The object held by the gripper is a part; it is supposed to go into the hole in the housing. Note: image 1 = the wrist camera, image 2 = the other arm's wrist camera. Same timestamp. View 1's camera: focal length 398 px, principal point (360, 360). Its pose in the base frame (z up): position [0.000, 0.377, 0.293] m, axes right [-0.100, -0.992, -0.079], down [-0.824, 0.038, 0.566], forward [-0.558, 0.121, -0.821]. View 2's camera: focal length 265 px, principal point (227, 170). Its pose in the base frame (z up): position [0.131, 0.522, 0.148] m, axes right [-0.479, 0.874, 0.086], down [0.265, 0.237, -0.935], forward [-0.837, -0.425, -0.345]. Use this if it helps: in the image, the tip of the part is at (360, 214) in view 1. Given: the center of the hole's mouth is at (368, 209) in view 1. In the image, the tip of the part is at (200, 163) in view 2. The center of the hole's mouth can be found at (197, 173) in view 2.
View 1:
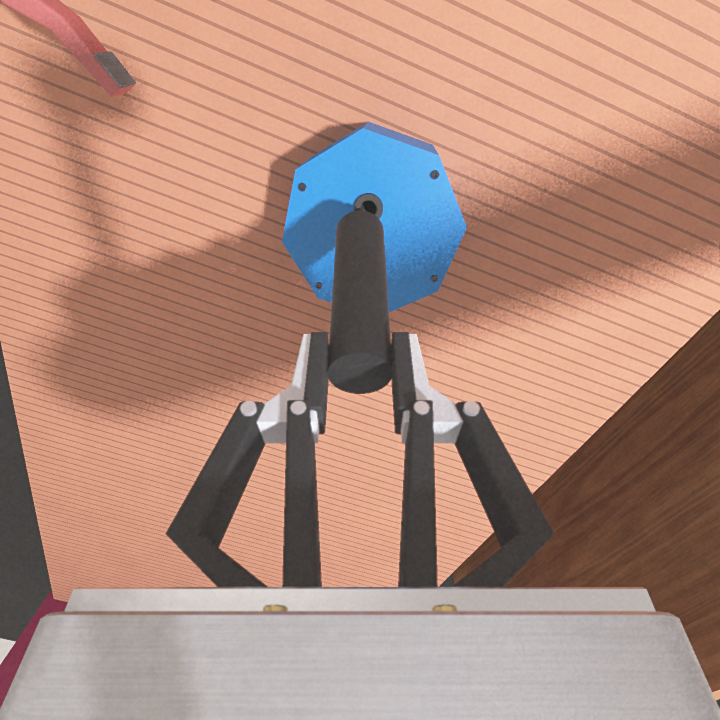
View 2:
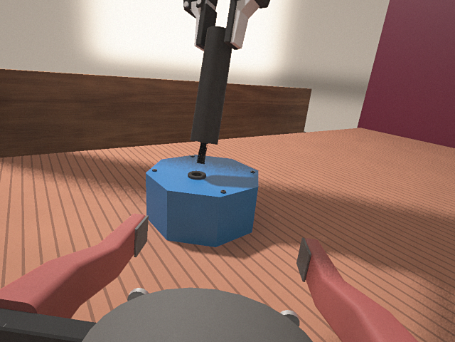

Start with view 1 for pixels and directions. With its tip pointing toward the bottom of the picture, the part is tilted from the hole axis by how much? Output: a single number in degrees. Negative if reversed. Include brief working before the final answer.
Tip at (360, 214)
50 mm back along its center line: (360, 270)
If it were straight, that would be at (351, 244)
The difference has a component of 27.0 px toward the bottom of the picture
At about 2.17 px/mm, that's 27.0 / 2.17 = 12.4 mm
Its rear end leans asin(12.4 / 50) = 14° that way, so its tip points toward the top of the picture
Final answer: -14

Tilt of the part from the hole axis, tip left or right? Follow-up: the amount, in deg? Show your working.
Tip at (360, 214)
50 mm back along its center line: (360, 270)
If it were straight, that would be at (351, 244)
The difference has a component of 8.5 px right
At about 2.23 px/mm, that's 8.5 / 2.23 = 3.8 mm
Its rear end leans asin(3.8 / 50) = 4° that way, so its tip points left
Final answer: Left, 4 deg

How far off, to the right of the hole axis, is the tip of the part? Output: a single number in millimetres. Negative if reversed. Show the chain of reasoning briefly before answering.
Tip at (360, 214), hole at (368, 209)
Gap along the axis ≈ 11.1 mm
Pushed straight in, it lands at (361, 208)
Its miss has a component of 6.7 px left
Scale that way ≈ 1.77 px/mm
Offset = 6.7 / 1.77 = 3.8 mm
Final answer: -3.8

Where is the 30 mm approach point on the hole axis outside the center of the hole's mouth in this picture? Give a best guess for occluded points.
(364, 224)

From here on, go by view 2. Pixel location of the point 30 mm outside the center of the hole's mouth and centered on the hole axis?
(198, 141)

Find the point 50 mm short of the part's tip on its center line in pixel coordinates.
(209, 106)

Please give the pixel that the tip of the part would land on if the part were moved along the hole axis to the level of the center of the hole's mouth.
(200, 175)
